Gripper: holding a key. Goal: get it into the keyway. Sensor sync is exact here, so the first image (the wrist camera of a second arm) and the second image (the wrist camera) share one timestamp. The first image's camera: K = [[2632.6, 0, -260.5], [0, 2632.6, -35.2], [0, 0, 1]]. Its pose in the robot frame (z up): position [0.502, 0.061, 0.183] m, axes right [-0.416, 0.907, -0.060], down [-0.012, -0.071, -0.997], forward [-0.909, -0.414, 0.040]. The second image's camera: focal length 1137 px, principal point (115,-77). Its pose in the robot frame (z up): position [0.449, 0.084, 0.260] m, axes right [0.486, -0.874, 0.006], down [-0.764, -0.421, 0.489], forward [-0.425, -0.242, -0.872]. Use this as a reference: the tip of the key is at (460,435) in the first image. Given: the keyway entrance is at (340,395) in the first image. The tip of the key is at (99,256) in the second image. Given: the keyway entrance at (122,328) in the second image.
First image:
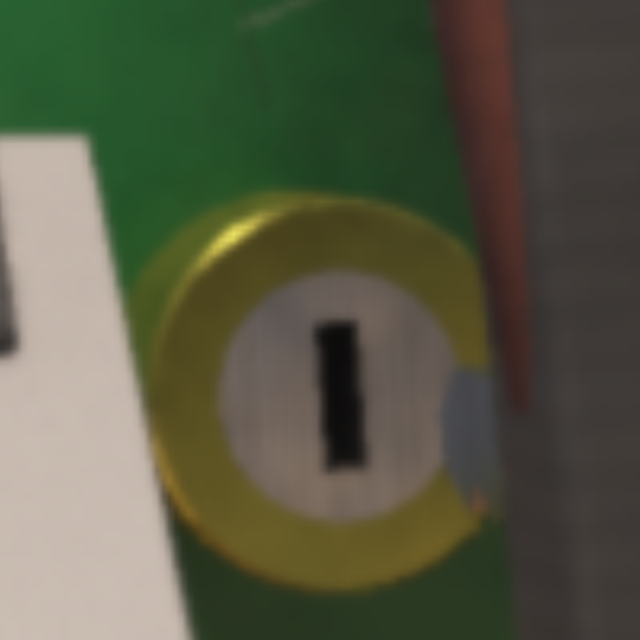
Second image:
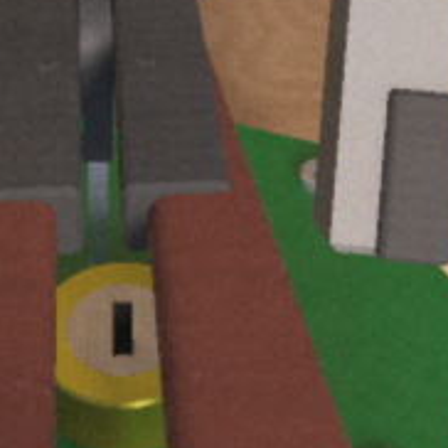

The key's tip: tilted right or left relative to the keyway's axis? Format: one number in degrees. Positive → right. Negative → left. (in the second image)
-0.9
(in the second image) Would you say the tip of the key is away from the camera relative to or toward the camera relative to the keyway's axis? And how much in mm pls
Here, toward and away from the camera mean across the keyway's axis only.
away, 1.0 mm
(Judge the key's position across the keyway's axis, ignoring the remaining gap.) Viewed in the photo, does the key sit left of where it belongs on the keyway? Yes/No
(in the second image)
Yes
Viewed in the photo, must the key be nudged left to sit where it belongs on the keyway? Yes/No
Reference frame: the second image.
No
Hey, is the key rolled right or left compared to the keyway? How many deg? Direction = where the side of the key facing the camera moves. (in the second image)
right, 1.7°
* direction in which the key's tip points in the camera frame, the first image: [-0.08, 0.05, 1.00]
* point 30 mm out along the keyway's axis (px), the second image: (117,137)
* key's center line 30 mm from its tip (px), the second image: (95,49)
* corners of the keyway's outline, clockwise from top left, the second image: (112,301), (132,301), (133,356), (112,356)
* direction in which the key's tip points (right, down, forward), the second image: [0.01, 0.87, 0.49]
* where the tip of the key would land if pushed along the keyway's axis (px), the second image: (101,322)
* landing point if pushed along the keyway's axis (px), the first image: (386,408)
